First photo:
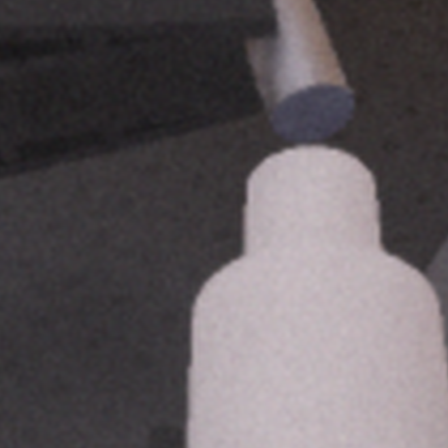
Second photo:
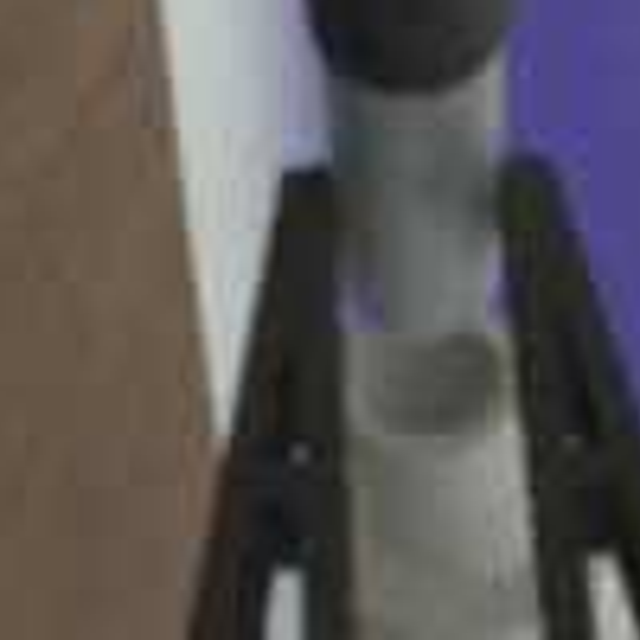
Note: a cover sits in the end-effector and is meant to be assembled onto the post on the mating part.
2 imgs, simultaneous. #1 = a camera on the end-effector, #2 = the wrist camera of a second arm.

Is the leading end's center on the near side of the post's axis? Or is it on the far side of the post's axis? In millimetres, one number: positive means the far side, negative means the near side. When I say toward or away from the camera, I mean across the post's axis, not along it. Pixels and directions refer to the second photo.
-3.8

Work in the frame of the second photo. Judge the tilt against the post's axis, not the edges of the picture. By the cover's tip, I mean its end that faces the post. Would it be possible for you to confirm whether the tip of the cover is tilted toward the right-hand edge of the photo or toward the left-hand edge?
It is tilted toward the left-hand edge.

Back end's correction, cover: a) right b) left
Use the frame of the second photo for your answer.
b

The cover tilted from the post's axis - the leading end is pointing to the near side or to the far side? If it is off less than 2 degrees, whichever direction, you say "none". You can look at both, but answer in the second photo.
far side
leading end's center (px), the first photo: (311, 191)
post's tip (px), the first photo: (313, 113)
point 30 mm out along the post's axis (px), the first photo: (385, 295)
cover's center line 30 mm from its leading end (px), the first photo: (319, 383)
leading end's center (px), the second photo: (429, 377)
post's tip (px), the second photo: (421, 274)
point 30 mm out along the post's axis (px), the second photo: (428, 406)
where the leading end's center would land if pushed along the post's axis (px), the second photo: (426, 319)
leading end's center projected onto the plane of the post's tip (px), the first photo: (284, 119)

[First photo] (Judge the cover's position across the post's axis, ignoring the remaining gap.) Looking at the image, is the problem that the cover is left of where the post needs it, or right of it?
It's left of it.

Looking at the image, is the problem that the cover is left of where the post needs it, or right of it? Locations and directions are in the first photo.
It's left of it.
